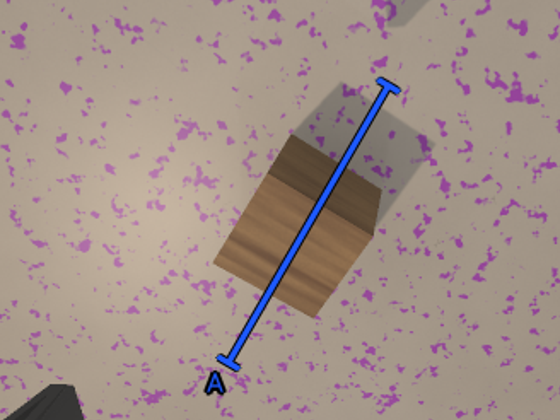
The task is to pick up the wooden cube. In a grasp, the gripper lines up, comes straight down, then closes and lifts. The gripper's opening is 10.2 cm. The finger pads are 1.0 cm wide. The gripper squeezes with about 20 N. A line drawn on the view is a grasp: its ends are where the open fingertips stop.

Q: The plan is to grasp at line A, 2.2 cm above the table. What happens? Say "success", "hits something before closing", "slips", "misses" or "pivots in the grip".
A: success
